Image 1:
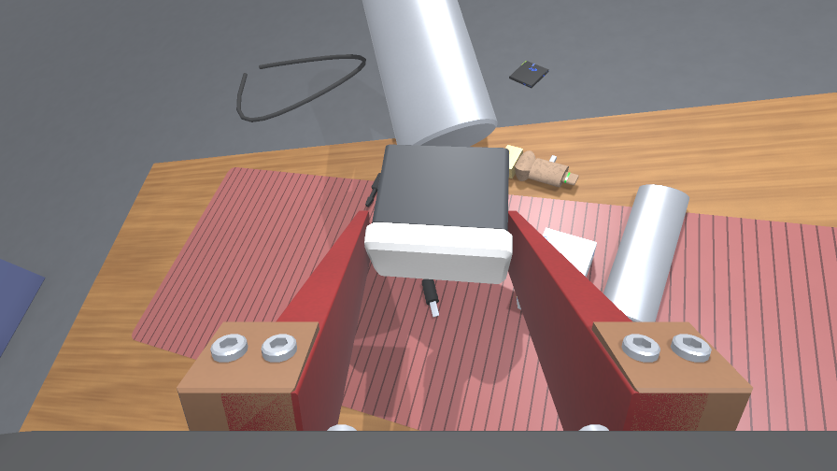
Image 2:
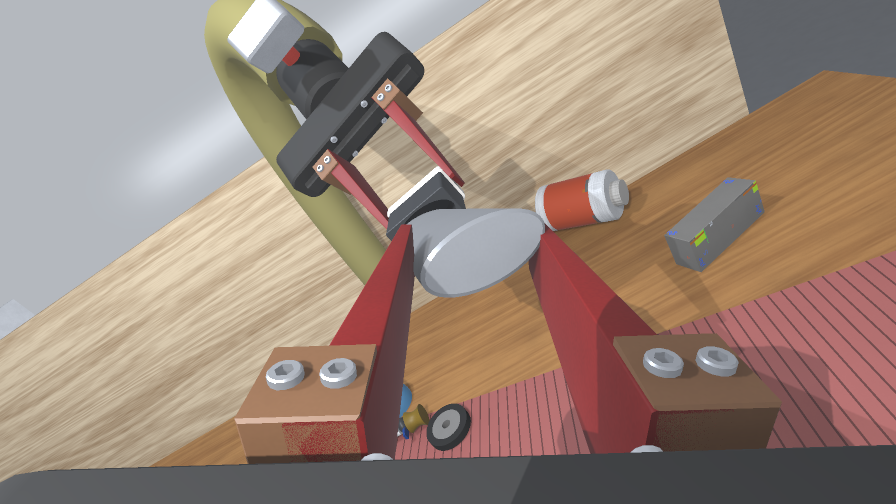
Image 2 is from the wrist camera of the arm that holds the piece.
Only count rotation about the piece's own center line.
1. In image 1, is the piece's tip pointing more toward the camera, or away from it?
toward
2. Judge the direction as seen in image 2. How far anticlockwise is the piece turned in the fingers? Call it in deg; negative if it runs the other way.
25
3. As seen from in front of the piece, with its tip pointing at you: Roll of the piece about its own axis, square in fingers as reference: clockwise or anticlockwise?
clockwise
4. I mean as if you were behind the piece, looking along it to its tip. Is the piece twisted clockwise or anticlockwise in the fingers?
anticlockwise
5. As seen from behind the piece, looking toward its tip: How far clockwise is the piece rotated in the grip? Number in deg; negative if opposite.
-25
